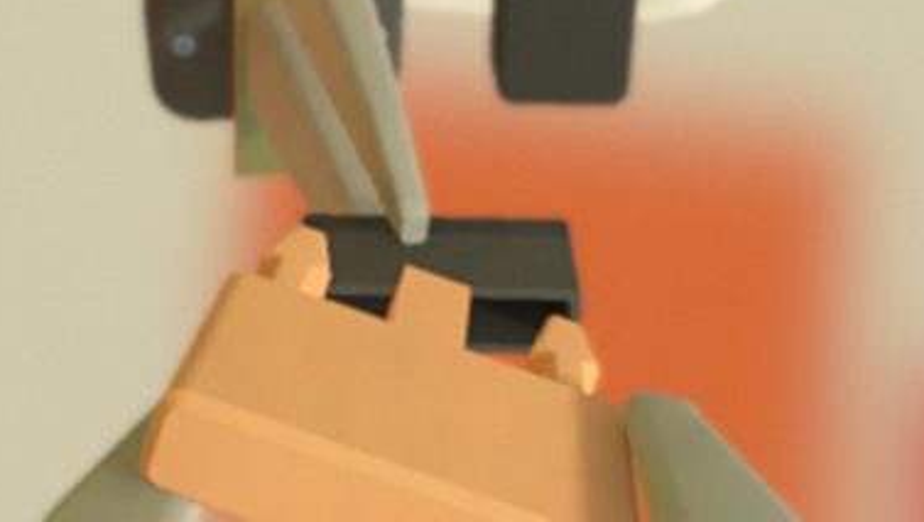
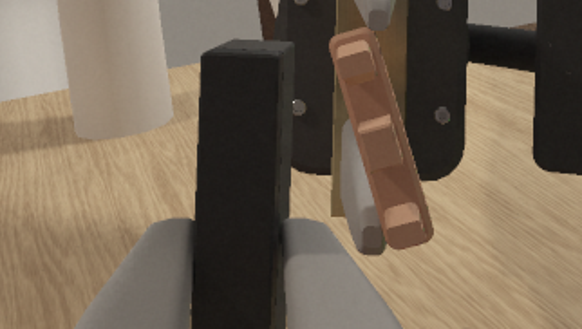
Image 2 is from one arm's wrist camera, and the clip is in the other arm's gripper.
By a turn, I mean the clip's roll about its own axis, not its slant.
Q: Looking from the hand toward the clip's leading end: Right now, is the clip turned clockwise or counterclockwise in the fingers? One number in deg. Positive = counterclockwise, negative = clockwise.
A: -18
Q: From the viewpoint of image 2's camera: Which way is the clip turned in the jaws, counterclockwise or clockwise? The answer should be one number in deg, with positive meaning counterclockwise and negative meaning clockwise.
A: 18
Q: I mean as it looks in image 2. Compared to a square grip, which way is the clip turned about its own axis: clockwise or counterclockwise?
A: Counterclockwise
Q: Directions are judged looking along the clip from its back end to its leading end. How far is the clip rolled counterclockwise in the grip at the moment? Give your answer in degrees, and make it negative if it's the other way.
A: -18
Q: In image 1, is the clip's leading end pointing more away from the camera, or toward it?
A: Away
